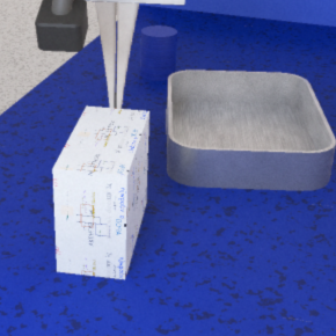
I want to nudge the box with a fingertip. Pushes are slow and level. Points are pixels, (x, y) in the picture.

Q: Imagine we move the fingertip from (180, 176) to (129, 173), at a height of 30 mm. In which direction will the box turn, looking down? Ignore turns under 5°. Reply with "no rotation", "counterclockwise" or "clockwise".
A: counterclockwise

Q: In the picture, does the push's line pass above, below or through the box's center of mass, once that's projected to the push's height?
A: Above it

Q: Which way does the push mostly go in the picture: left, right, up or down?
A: left
